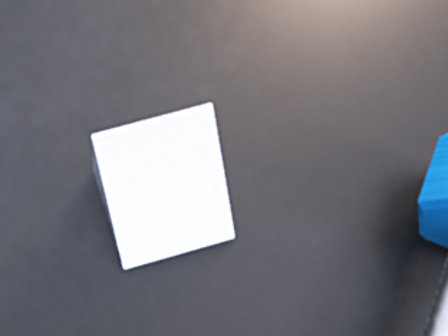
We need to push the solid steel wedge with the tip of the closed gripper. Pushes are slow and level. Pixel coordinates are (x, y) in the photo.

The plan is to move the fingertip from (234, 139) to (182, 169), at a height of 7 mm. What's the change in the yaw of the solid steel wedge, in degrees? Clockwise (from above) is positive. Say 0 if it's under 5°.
0

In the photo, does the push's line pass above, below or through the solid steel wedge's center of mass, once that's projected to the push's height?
Through it

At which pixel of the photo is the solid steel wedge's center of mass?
(159, 179)

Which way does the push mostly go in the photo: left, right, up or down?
left
